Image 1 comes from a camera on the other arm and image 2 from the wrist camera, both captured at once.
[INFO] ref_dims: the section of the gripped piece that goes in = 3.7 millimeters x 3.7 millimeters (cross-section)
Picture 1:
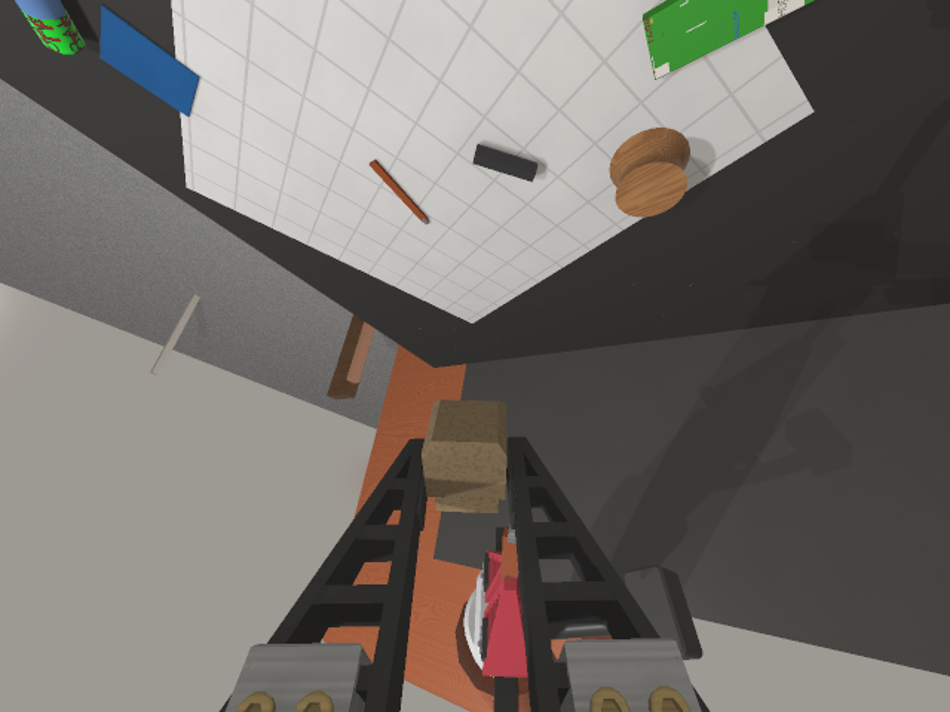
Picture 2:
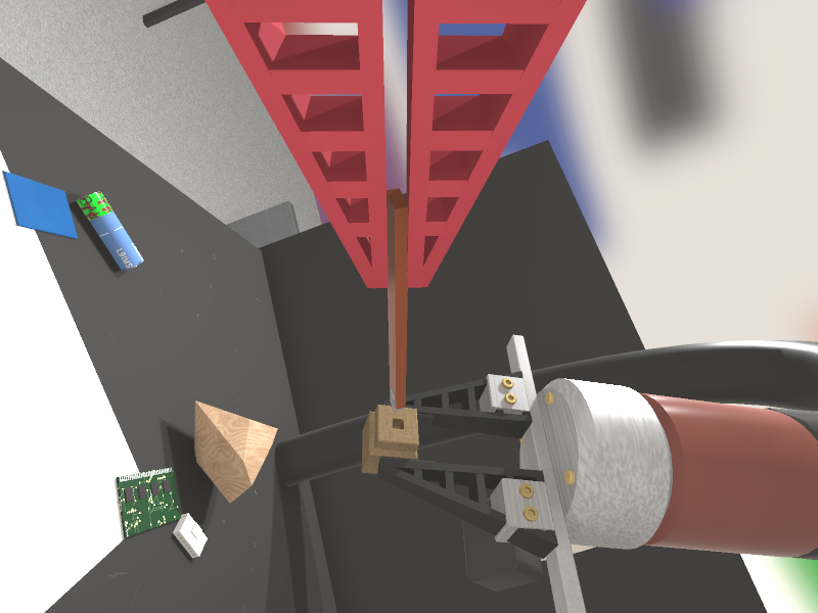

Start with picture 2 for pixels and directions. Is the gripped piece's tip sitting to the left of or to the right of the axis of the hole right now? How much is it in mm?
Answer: Left, 2 mm
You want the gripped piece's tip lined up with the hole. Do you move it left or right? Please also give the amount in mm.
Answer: Right, 2 mm
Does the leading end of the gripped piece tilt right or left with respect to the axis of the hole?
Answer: Right
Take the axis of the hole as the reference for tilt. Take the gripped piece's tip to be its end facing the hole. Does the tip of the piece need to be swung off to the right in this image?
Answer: No.
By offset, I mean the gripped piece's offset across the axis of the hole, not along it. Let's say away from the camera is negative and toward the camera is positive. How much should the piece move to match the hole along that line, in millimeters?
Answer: -16 mm
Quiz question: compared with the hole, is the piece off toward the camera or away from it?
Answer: Toward it
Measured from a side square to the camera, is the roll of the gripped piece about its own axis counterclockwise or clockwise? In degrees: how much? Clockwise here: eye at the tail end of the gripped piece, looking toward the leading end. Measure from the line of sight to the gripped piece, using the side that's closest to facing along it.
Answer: Unclear from this view: probably between 4 deg clockwise and 25 deg counterclockwise. I'd look again from closer, or from another side.
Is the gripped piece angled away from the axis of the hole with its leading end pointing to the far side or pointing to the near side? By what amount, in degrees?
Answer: Far side, 6 deg
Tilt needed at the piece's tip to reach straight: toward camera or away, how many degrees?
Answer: Toward, 6°
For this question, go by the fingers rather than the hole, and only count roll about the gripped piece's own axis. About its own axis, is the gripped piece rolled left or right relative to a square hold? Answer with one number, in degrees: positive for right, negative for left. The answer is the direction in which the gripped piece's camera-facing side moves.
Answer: 14
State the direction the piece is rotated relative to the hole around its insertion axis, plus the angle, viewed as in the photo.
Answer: counterclockwise, 14°
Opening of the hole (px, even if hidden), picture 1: (469, 487)
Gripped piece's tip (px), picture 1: (514, 529)
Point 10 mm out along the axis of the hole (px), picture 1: (469, 511)
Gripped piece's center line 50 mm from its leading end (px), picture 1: (509, 571)
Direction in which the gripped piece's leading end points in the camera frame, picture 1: [-0.03, -0.68, -0.73]
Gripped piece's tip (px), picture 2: (397, 407)
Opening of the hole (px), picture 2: (398, 423)
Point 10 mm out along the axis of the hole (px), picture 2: (405, 408)
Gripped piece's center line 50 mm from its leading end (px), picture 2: (397, 286)
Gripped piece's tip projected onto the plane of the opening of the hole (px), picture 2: (376, 455)
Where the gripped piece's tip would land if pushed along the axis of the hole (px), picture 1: (519, 465)
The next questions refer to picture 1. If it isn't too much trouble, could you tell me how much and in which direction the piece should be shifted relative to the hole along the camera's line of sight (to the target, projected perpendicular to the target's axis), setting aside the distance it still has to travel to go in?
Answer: 8 mm toward the camera
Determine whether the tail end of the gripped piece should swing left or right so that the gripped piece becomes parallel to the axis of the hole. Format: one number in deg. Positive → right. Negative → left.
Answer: -1
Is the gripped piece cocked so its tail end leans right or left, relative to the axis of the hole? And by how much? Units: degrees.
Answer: Right, 1 deg
